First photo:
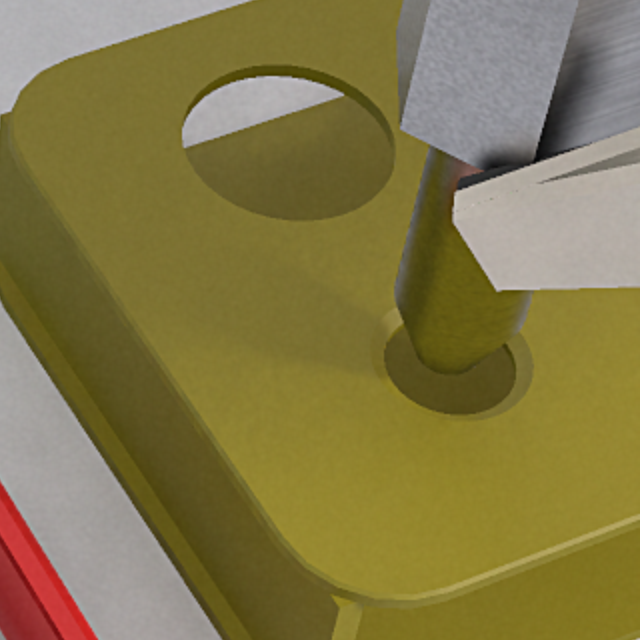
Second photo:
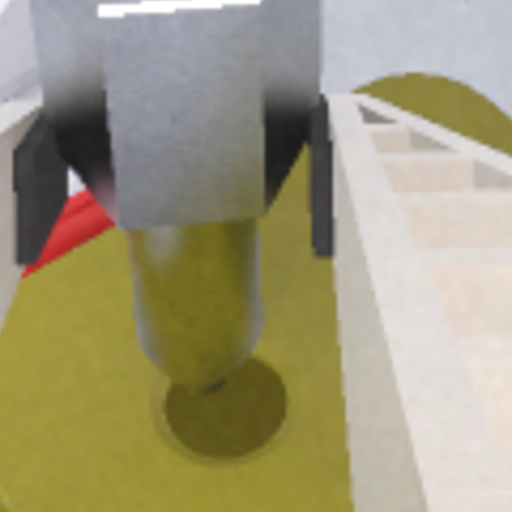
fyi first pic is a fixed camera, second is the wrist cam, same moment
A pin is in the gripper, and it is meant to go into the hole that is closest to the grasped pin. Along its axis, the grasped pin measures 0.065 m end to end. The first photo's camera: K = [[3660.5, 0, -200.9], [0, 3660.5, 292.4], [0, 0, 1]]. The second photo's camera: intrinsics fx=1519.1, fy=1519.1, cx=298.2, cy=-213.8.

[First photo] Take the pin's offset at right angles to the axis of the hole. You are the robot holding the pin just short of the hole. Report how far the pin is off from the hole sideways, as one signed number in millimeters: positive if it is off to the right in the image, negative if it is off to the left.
-0.7 mm
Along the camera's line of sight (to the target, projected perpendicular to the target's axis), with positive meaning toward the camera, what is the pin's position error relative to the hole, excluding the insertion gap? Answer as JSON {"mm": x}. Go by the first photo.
{"mm": 2.6}
